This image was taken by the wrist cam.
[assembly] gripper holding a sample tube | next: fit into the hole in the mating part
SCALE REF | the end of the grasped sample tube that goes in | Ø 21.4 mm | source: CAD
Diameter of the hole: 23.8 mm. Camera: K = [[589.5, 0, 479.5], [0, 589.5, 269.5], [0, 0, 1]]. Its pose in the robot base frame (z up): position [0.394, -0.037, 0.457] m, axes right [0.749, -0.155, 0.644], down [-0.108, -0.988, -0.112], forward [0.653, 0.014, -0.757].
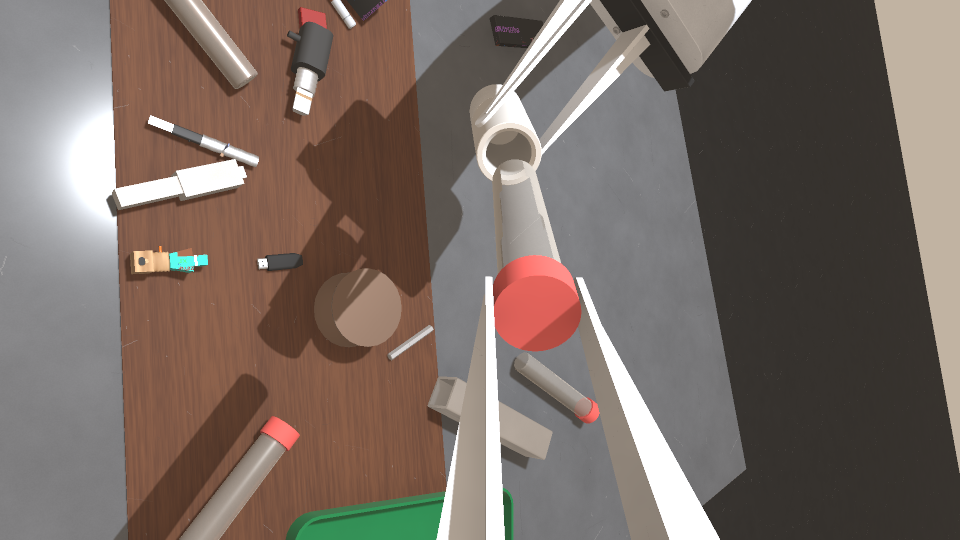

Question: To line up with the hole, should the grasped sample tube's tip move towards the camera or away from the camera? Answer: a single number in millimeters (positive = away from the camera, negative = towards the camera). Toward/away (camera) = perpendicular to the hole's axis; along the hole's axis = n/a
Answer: -3.3

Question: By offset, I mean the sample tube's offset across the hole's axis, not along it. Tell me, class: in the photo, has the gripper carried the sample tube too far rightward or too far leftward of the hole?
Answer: It has carried it too far leftward.

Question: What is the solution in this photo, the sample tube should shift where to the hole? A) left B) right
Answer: B

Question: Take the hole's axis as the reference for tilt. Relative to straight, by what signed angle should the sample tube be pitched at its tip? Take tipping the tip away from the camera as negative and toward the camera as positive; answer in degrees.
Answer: +3.4°

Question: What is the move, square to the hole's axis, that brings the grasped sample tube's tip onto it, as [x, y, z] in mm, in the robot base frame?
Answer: [-0.7, 3.0, 1.7]

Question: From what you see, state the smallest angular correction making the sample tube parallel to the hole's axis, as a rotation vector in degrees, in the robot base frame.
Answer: [1, 2, 3]

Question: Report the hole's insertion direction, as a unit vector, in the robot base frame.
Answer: [0.58, 0.51, -0.64]

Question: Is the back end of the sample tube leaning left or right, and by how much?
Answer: Left, 2.2°

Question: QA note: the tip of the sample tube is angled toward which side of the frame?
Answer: Right

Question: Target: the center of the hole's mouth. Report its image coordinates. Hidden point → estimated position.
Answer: [509, 154]

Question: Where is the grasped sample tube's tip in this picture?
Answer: [514, 180]

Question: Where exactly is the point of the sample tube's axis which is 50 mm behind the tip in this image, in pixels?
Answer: [521, 220]

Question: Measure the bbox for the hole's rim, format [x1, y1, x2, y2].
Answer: [486, 131, 532, 176]

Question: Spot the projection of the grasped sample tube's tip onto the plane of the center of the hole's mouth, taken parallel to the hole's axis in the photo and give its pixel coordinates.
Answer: [508, 161]

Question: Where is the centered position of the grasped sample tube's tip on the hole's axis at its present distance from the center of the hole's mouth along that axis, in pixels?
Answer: [515, 173]

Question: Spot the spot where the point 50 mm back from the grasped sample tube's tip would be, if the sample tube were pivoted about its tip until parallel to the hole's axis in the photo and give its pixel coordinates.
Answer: [527, 225]
